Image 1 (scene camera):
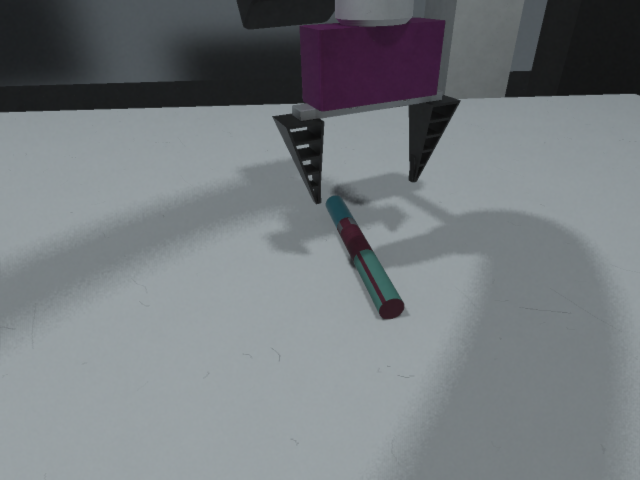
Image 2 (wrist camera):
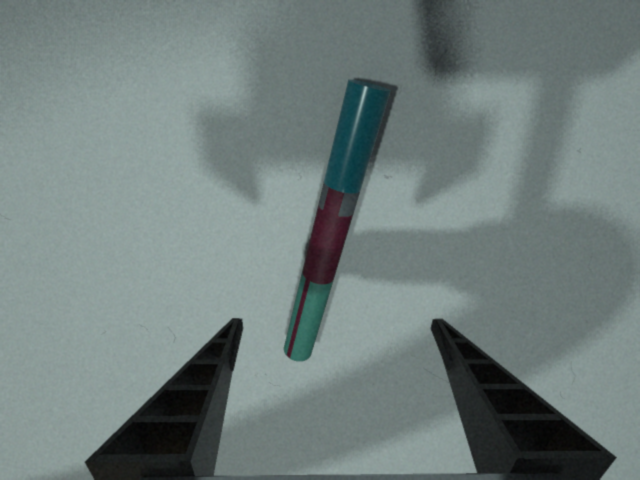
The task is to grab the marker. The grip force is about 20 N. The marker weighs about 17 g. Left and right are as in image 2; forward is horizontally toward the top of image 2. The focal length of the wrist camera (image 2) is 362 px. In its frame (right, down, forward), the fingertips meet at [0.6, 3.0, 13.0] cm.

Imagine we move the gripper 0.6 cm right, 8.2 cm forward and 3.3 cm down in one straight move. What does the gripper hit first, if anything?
Nothing

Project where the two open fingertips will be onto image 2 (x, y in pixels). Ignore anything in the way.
[250, 61] and [458, 65]

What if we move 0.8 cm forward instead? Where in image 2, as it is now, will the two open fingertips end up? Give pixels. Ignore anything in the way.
[240, 306] and [434, 307]

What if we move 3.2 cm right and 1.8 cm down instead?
[330, 290] and [497, 291]

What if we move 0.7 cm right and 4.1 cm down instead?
[272, 259] and [420, 260]

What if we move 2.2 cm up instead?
[231, 374] and [451, 373]

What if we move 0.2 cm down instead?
[243, 320] and [430, 320]
